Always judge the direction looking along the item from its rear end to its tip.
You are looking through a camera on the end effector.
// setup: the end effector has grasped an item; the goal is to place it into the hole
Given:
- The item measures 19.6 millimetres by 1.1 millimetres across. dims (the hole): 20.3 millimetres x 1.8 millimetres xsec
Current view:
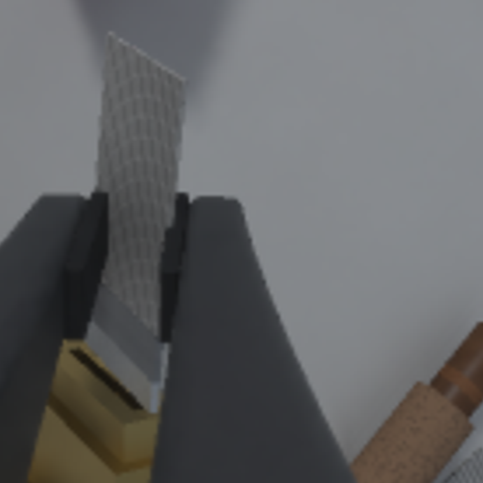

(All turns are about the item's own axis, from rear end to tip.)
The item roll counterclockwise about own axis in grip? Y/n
Yes

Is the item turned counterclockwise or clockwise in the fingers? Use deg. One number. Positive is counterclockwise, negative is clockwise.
30.6
